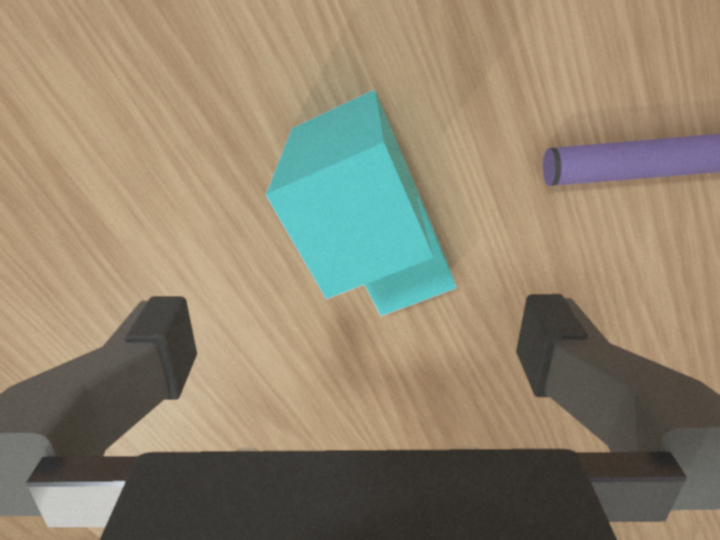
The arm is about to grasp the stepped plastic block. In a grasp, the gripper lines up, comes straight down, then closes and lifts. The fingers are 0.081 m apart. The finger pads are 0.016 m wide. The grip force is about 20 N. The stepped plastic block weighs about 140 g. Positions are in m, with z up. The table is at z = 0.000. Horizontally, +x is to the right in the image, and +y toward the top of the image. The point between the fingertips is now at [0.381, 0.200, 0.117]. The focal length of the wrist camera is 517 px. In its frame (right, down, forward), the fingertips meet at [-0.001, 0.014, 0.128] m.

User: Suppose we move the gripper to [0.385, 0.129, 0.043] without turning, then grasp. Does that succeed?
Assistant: No

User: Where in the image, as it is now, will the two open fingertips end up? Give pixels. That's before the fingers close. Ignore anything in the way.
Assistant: [274, 356] and [458, 355]

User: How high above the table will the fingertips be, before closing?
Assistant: 0.043 m

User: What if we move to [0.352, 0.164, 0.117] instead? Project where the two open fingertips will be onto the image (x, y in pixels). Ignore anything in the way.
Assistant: [109, 429] and [397, 427]

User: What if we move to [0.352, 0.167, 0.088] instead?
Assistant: [143, 354] and [390, 353]

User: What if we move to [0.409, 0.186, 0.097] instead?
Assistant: [313, 324] and [588, 322]

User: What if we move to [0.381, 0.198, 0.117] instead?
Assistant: [193, 332] and [519, 330]

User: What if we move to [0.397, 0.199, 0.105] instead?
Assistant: [264, 301] and [566, 299]

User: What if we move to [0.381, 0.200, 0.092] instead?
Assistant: [216, 274] and [496, 273]

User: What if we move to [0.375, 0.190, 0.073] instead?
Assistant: [214, 271] and [460, 270]

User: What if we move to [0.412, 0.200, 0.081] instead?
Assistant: [326, 256] and [589, 255]
